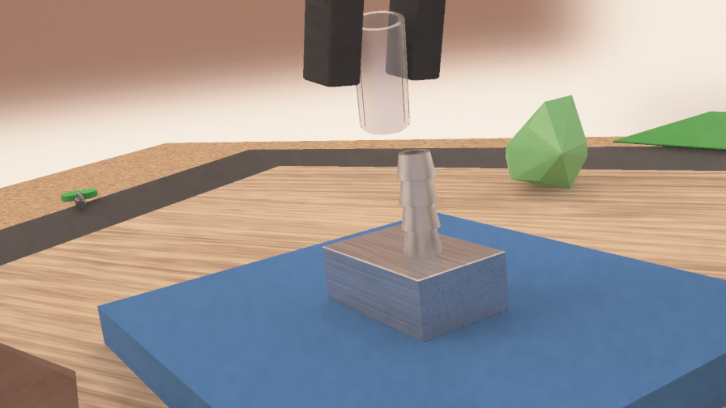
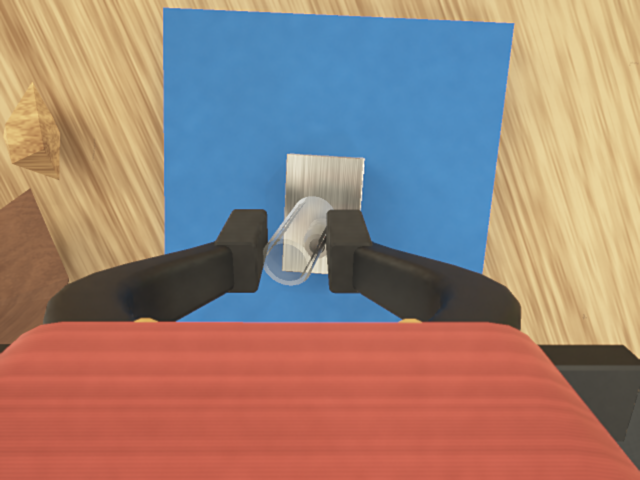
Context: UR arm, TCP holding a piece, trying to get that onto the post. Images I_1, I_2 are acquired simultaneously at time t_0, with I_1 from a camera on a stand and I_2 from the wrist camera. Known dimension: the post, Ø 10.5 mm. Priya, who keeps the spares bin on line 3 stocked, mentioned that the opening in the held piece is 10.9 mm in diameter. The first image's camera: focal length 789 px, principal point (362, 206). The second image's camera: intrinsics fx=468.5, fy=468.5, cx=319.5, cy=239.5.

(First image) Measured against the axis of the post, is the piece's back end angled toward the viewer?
yes
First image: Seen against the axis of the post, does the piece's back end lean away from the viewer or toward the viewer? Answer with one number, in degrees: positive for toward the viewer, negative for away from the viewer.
19
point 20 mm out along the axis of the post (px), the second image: (312, 260)
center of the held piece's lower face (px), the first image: (384, 123)
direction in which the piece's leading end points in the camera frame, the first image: [0.08, 0.83, 0.55]
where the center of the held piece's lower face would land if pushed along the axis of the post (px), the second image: (316, 213)
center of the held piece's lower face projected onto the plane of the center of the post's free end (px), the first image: (387, 149)
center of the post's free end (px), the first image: (414, 152)
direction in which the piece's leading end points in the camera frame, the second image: [0.24, -0.45, 0.86]
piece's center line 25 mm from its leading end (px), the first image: (378, 35)
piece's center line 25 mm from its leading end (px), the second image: (290, 255)
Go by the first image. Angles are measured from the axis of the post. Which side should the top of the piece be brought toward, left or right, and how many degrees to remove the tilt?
Left, 2°
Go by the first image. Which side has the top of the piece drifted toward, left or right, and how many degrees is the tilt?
Right, 2°
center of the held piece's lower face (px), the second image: (314, 216)
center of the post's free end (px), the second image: (317, 246)
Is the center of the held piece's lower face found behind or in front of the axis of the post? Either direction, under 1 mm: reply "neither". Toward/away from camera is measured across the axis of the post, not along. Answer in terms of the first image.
behind
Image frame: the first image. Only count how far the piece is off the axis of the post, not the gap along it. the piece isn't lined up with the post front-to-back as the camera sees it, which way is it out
back, away from the camera
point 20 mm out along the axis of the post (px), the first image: (407, 75)
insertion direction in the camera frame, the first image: [0.10, 0.97, 0.24]
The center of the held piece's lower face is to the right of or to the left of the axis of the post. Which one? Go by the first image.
left
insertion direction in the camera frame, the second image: [0.06, -0.19, 0.98]
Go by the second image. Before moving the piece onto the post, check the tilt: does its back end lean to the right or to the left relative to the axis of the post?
left
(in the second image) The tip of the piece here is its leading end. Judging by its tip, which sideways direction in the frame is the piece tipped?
Right
